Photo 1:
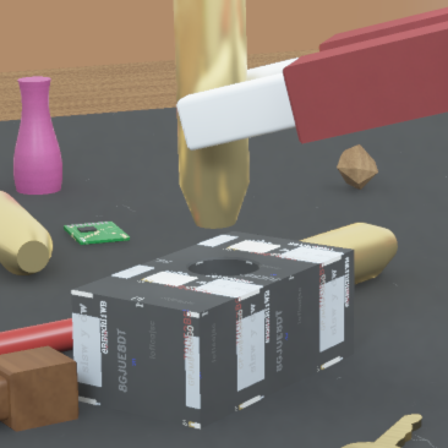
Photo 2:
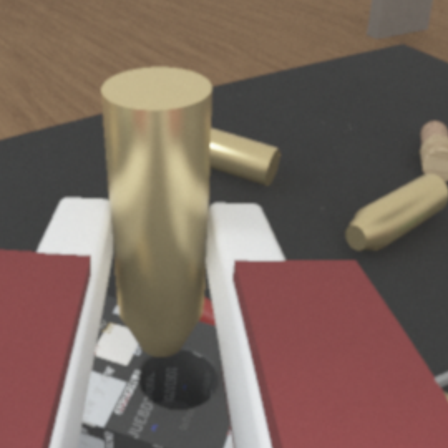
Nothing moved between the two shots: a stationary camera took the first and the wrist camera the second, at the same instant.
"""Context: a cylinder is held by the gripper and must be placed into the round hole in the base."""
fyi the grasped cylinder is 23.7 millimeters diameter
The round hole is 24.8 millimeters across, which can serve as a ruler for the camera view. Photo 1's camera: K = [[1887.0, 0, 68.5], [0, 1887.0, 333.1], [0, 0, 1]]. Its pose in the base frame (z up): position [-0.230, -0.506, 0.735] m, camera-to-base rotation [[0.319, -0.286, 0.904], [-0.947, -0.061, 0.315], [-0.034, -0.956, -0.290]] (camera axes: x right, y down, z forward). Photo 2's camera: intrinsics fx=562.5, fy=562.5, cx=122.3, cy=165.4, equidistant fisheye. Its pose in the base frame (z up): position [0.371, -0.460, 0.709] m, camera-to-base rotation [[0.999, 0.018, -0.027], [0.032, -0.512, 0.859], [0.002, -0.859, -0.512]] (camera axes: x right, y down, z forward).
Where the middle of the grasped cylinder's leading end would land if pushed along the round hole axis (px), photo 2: (158,374)

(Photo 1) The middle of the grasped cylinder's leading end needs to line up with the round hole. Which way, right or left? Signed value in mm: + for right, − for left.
3

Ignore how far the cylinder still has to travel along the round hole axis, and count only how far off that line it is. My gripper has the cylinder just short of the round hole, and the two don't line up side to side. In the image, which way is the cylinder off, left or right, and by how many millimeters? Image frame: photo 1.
Left, 3 mm
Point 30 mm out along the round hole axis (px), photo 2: (186,311)
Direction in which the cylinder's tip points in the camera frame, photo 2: [0.05, 0.86, 0.51]
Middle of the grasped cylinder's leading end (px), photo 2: (161,339)
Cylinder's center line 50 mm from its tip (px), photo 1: (211,78)
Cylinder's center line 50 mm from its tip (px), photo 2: (159,199)
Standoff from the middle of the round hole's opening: 17 mm
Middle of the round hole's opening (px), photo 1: (223,266)

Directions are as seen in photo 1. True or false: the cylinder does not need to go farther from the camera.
False

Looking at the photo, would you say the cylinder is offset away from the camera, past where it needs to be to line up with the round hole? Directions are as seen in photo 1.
No
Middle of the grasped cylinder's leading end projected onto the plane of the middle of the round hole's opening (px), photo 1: (216,270)
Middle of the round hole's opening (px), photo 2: (178,377)

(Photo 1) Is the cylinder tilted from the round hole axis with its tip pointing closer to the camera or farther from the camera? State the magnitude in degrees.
Farther, 3.0°
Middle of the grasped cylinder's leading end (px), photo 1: (215,222)
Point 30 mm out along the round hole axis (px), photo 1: (222,181)

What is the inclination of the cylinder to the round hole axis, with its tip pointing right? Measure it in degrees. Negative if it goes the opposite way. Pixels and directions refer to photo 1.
0.8
